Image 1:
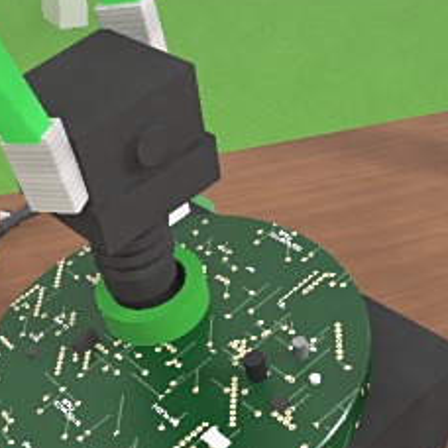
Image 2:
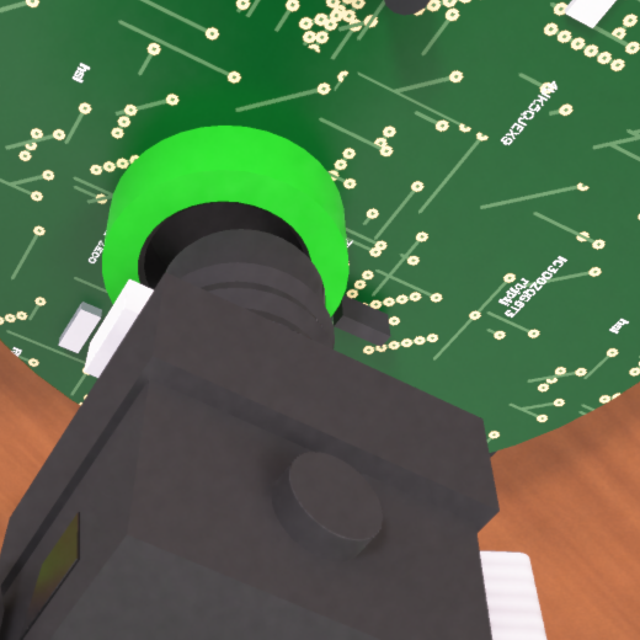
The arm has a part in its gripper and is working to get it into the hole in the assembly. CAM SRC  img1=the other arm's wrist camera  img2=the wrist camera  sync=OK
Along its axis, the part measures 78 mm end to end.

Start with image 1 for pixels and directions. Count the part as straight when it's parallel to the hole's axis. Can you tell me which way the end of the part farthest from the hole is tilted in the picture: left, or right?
Right
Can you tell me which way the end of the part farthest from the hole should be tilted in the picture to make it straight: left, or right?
Left
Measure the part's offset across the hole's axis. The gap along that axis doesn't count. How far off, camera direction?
2.3 mm too close to the camera.
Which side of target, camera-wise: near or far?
Near.
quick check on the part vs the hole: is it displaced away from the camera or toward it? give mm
toward the camera, 2.3 mm
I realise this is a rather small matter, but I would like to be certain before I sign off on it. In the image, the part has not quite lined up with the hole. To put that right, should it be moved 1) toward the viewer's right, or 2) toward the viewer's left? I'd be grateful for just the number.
1
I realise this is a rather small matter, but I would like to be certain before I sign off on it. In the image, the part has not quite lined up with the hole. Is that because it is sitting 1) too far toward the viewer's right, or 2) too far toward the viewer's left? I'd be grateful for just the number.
2
